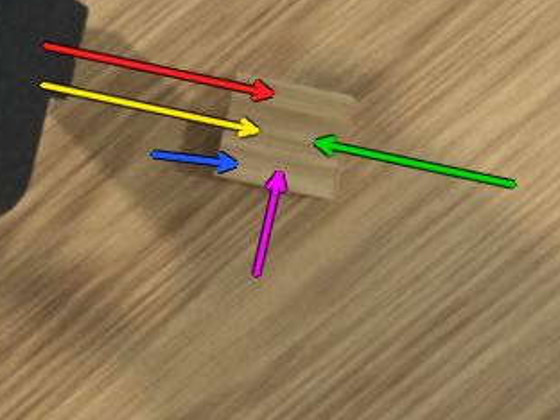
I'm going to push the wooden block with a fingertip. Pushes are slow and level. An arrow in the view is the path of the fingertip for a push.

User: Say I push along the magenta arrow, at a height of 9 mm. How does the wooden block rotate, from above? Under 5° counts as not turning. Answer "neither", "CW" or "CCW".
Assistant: neither
